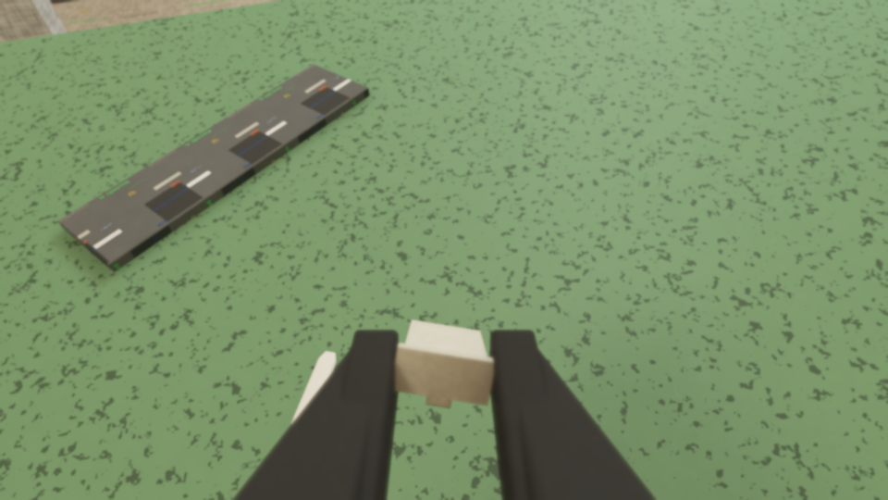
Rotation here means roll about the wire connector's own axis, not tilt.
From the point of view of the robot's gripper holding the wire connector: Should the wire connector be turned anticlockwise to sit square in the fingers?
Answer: Yes
